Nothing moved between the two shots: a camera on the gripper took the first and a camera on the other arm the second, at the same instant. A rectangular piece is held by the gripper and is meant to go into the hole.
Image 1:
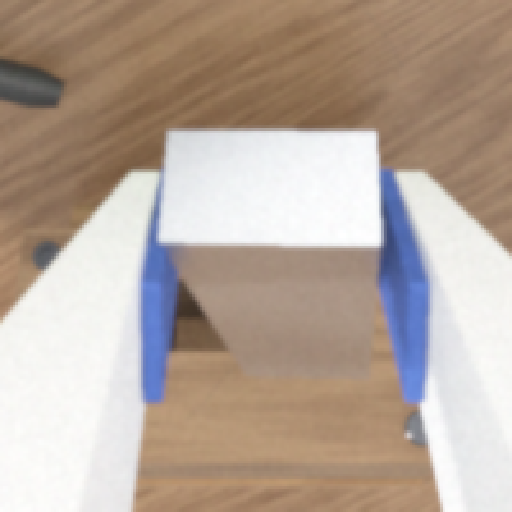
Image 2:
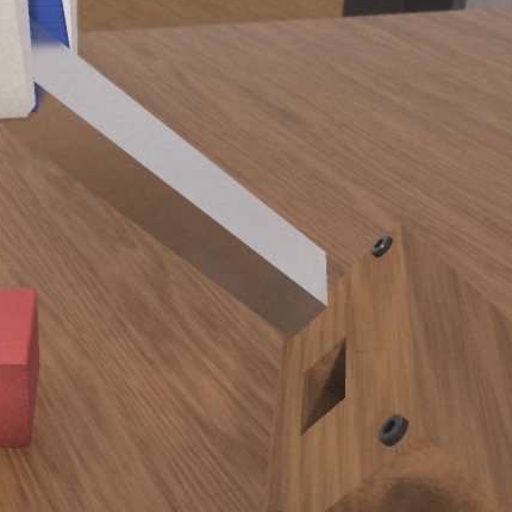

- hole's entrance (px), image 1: [224, 314]
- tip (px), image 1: [307, 343]
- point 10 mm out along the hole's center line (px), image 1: [222, 303]
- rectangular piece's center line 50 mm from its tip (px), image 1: [292, 280]
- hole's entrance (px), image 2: [323, 384]
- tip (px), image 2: [308, 294]
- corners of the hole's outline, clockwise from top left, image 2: [304, 372], [346, 335], [345, 397], [299, 436]
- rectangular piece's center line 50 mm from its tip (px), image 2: [125, 153]
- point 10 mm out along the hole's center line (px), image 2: [288, 355]
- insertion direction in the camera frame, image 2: [0.75, 0.61, 0.25]
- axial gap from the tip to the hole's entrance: 0.0115 m
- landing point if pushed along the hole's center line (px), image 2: [347, 326]
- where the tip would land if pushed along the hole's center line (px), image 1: [304, 354]
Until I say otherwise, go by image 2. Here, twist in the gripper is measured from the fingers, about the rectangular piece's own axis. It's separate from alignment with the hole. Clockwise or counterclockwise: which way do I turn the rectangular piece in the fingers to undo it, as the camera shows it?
counterclockwise
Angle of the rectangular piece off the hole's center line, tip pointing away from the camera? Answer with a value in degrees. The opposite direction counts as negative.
+5
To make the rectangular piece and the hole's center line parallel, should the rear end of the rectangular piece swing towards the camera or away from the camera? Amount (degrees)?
away, 5°
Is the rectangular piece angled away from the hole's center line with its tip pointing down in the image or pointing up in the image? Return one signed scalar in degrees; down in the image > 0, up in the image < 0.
-2
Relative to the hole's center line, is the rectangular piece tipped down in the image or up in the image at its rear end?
down
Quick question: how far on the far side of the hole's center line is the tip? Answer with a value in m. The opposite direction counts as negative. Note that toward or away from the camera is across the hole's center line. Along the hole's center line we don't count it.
+0.0109
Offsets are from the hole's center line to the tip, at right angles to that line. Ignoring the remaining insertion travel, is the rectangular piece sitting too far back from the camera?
Yes.
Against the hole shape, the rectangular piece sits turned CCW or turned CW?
CW
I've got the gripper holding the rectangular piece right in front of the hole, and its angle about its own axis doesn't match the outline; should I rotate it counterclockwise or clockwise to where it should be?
Rotate it 2° counterclockwise.
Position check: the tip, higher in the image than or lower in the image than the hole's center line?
higher
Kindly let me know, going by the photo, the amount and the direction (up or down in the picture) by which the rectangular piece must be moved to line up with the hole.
Down, 12.8 mm
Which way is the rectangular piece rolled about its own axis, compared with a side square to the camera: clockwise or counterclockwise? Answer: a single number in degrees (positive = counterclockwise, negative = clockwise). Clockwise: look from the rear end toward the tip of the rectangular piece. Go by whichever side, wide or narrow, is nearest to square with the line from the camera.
-26
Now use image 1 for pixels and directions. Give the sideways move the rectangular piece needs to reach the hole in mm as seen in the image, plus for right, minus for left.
-15.3 mm
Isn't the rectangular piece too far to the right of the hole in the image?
Yes
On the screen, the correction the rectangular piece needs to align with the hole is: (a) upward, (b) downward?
(a) upward
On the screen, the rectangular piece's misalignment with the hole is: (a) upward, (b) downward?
(b) downward
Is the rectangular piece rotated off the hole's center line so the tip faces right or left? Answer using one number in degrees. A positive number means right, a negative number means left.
+5
